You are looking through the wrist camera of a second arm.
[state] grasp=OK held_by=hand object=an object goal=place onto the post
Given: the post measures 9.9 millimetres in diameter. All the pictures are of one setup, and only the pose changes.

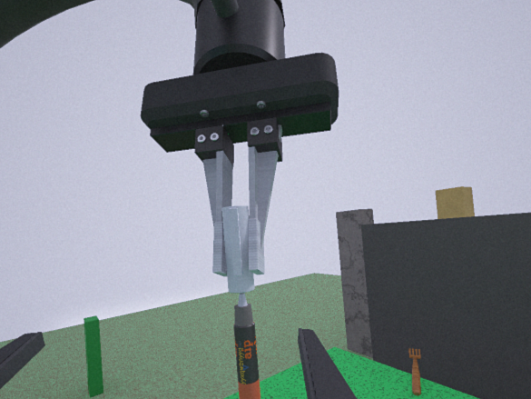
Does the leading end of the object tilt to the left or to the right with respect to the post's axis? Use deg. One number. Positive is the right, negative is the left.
0.0
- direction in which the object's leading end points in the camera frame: [0.08, 1.00, -0.03]

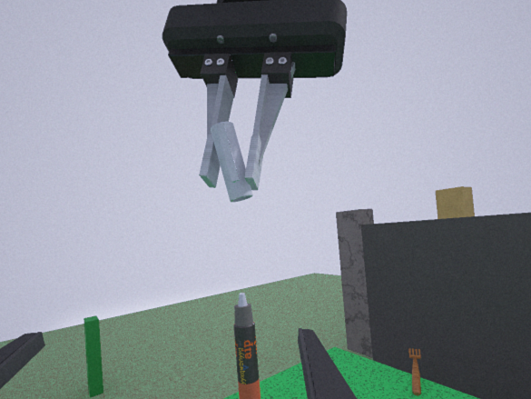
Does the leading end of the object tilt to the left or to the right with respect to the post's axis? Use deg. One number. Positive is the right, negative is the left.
10.7
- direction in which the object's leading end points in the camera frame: [0.27, 0.96, -0.05]

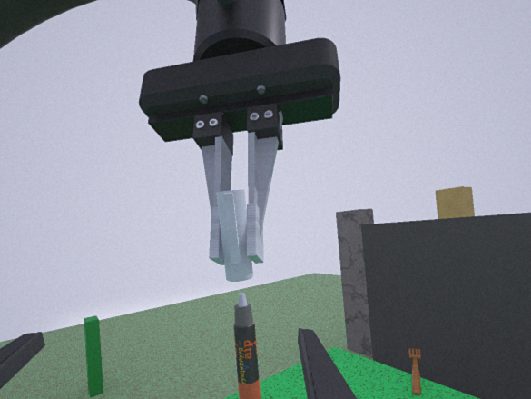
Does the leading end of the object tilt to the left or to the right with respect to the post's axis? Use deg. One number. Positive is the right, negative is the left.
1.6
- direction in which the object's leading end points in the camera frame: [0.10, 0.99, 0.08]

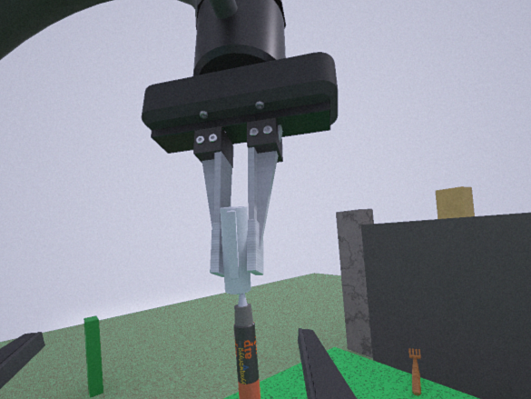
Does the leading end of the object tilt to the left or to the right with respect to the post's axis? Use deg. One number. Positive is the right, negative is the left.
-1.3
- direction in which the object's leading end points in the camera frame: [0.04, 0.99, 0.12]

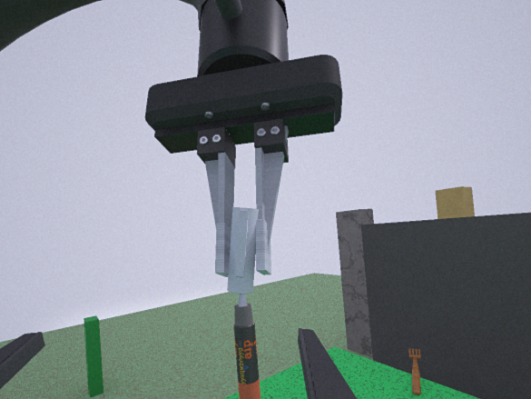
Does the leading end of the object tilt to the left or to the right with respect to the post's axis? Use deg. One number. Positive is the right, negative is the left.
-8.5
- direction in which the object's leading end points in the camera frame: [-0.07, 1.00, 0.00]

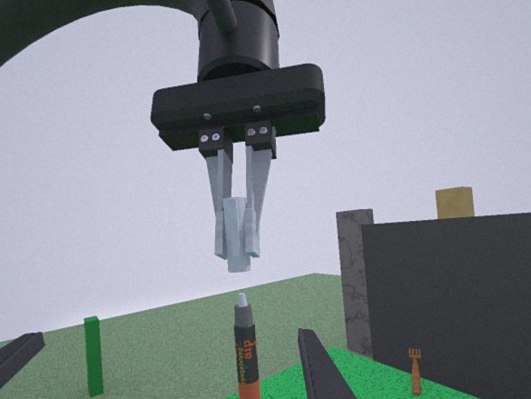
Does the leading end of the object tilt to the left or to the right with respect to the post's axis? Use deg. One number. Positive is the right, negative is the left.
-0.2
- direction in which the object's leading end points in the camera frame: [0.08, 1.00, -0.06]
